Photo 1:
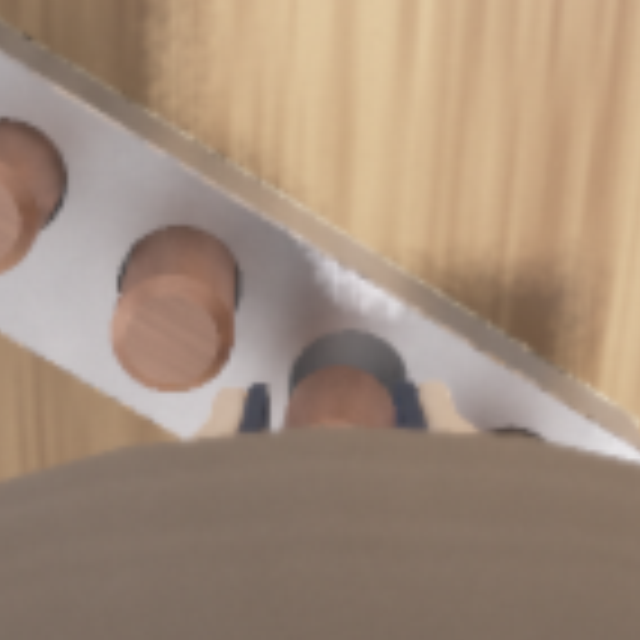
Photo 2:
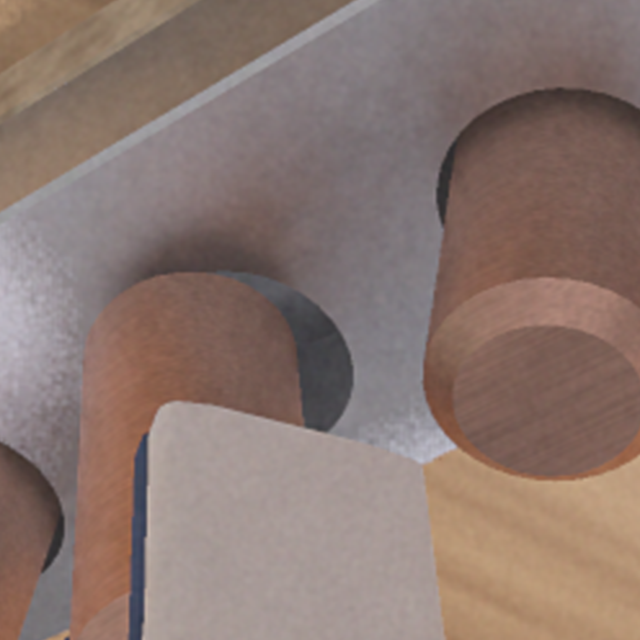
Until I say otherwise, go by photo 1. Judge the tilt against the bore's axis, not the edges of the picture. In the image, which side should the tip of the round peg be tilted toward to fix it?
Left
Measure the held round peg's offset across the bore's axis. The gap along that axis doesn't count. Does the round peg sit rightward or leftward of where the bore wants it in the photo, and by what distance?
Leftward, 2 mm
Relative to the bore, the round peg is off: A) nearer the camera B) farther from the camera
B
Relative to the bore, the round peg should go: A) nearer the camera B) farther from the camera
A
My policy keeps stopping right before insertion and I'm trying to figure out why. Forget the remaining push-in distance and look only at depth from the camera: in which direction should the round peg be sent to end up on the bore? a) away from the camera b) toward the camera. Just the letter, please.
b
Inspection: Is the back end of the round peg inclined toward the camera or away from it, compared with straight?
The back end is inclined 10° toward the camera.
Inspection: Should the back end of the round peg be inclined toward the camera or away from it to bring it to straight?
The back end should be inclined 10° away from the camera.
